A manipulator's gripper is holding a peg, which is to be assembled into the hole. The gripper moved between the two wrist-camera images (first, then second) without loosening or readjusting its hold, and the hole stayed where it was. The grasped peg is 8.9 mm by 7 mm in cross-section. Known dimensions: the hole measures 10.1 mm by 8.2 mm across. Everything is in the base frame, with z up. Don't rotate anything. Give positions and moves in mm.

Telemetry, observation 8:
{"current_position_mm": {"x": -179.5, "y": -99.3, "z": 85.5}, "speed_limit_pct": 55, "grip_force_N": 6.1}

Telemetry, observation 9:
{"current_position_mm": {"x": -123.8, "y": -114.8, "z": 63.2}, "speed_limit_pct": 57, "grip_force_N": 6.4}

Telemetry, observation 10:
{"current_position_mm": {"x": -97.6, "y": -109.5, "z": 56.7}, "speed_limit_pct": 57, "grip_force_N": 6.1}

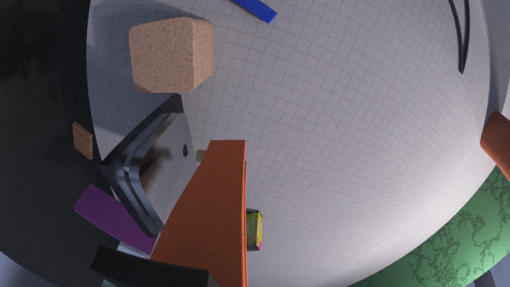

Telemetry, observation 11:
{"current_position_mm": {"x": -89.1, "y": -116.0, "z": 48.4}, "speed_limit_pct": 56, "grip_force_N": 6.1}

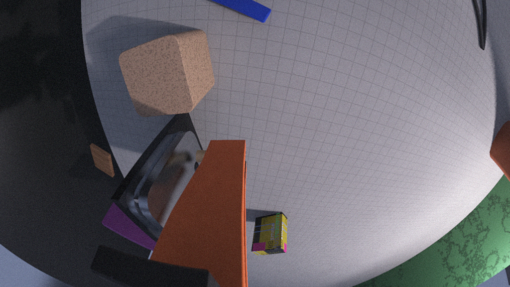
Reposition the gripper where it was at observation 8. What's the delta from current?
{"x": -90.4, "y": 16.7, "z": 37.1}
